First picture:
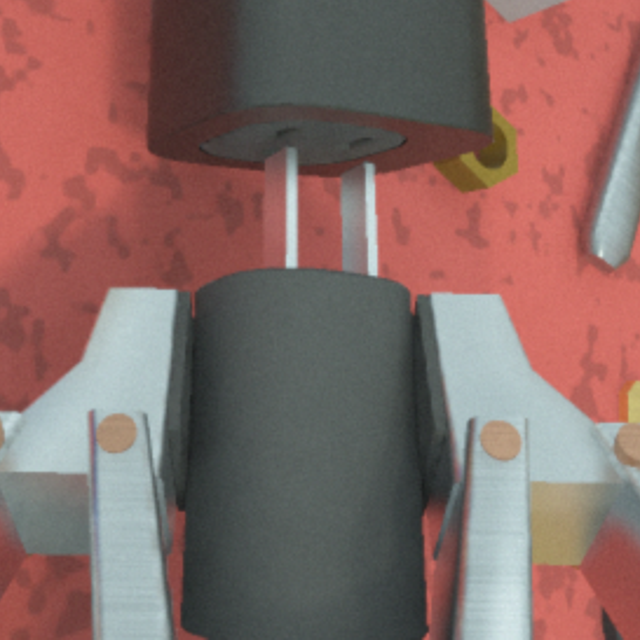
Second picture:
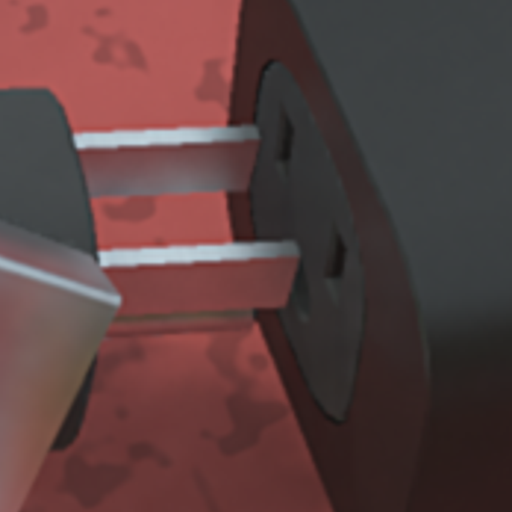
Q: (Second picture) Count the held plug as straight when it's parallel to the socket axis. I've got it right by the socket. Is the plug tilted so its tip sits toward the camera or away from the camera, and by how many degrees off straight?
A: Tip away from the camera, 3°
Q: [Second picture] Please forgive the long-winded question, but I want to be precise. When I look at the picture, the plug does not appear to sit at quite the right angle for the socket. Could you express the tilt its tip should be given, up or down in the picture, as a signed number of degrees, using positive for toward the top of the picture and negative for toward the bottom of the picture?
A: +8°
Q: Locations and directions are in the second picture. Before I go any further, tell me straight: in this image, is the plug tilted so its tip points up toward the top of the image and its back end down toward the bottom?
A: No
